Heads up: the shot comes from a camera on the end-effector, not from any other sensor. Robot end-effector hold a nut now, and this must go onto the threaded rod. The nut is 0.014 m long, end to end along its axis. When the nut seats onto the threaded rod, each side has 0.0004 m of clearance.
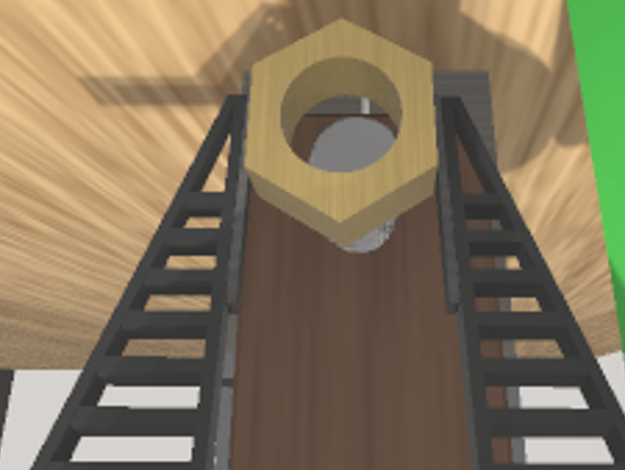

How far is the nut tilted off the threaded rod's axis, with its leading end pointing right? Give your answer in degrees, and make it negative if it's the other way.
2
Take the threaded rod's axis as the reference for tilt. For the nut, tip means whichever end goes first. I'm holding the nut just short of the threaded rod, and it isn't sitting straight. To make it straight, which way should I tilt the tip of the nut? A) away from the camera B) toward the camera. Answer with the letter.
A
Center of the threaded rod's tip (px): [357, 162]
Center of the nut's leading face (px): [345, 146]
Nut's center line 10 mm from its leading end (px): [342, 122]
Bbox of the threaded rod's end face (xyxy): [312, 118, 401, 207]
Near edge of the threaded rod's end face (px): [358, 208]
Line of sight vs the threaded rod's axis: 15 degrees
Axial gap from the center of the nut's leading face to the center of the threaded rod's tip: 8.5 mm
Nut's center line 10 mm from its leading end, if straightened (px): [344, 126]
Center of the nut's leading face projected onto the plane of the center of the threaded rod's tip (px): [346, 162]
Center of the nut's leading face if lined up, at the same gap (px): [357, 146]
